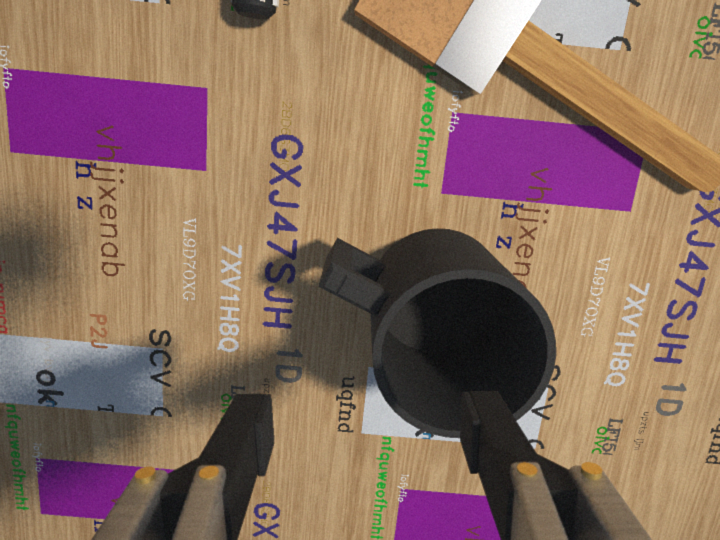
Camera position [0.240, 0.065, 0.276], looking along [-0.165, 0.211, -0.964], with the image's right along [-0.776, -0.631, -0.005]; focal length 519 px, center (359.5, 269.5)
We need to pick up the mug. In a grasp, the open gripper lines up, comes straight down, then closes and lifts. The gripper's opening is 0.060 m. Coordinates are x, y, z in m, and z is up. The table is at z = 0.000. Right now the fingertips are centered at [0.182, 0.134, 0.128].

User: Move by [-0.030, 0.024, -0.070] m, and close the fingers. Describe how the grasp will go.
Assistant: A finger hits the mug on the way in.
